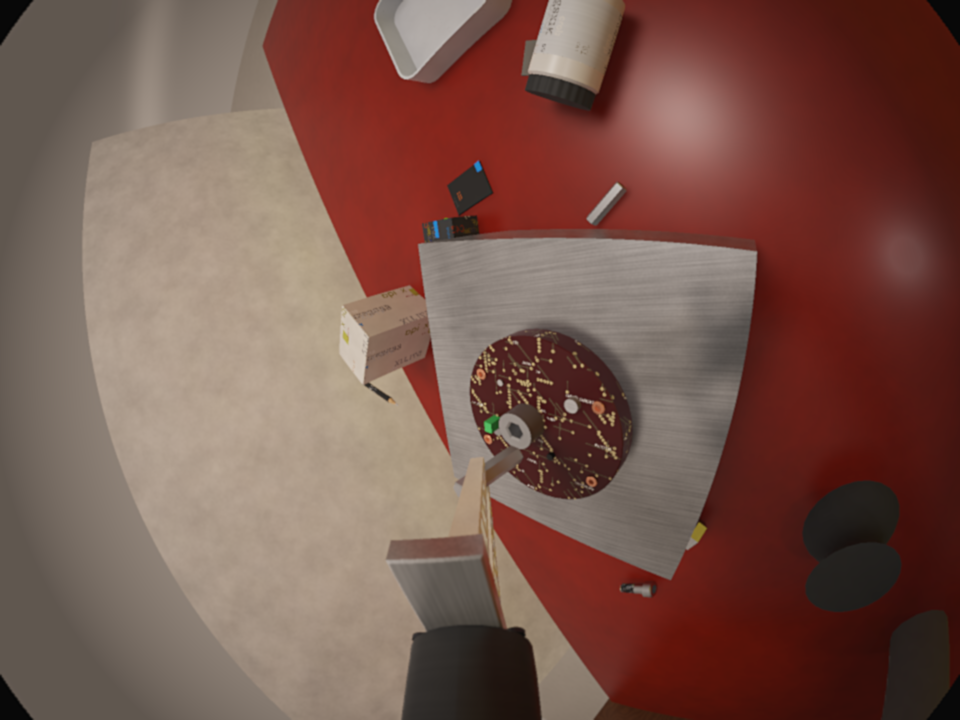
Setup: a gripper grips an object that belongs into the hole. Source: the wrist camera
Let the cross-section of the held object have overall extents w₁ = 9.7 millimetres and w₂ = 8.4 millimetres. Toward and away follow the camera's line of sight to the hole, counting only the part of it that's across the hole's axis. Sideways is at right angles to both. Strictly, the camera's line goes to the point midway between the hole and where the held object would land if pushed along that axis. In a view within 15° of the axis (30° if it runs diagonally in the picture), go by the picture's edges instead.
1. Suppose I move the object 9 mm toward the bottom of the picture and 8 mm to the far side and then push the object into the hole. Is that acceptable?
No. That move goes the wrong way. Tilt the object's back end 4° toward the bottom of the picture and 3° to the near side, pivoting on its tip. Roll it 5° clockwise, as seen from its back end. Shift the object 9 mm toward the top of the picture and 8 mm to the far side. Then slide it straight in.
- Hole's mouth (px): (514, 431)
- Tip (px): (516, 453)
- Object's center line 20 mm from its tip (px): (486, 474)
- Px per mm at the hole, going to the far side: 1.2
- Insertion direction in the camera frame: [0.67, -0.34, 0.66]
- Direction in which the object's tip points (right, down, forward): [0.73, -0.32, 0.61]
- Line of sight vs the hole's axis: 50°
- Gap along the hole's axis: 14 mm
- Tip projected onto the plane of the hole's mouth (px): (533, 438)
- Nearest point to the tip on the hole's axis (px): (496, 445)
